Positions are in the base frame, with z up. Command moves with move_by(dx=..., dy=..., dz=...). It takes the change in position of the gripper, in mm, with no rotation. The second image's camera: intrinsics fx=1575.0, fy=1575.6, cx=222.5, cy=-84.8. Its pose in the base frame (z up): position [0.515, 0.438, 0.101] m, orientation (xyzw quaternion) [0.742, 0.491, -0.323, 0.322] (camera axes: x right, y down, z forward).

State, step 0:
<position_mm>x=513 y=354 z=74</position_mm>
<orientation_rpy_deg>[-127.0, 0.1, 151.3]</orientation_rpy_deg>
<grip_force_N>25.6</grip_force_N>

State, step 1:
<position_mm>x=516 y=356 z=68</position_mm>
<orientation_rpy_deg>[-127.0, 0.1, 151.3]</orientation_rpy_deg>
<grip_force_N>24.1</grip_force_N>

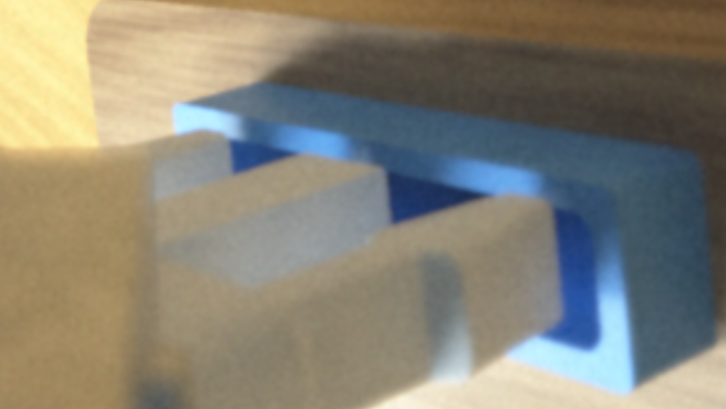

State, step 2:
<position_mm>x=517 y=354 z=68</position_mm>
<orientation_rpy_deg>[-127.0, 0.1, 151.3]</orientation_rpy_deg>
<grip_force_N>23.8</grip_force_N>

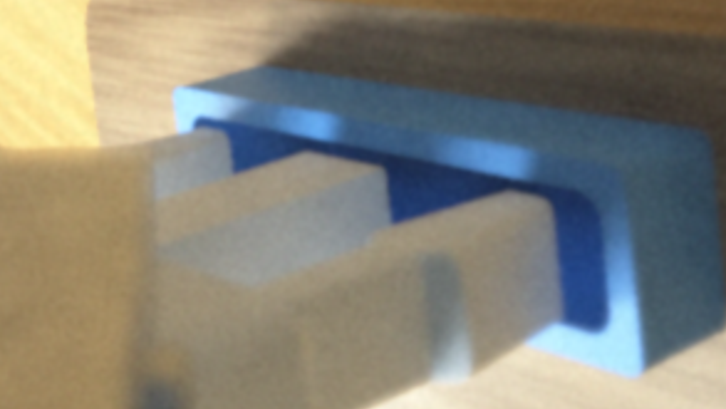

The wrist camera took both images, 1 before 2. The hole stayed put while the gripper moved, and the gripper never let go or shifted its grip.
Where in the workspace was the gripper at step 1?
x=516 y=356 z=68
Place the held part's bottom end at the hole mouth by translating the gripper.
move_by(dx=0, dy=0, dz=-1)
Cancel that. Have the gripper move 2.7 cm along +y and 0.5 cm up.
move_by(dx=0, dy=27, dz=5)
